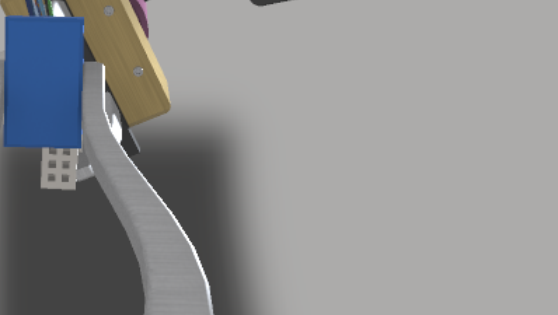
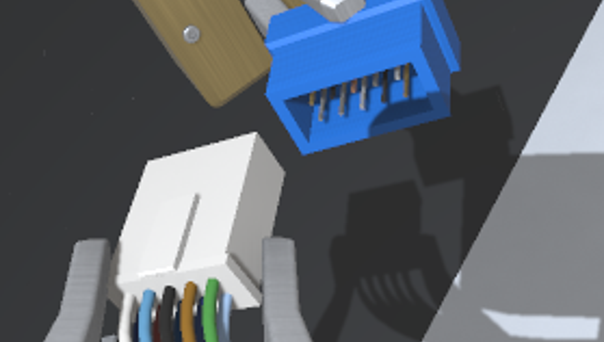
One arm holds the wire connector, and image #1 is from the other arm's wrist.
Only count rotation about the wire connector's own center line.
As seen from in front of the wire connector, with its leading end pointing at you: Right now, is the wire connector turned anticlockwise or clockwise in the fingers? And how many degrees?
clockwise, 29 deg
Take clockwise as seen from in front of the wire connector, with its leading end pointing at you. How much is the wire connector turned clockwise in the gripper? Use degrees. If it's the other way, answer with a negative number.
29
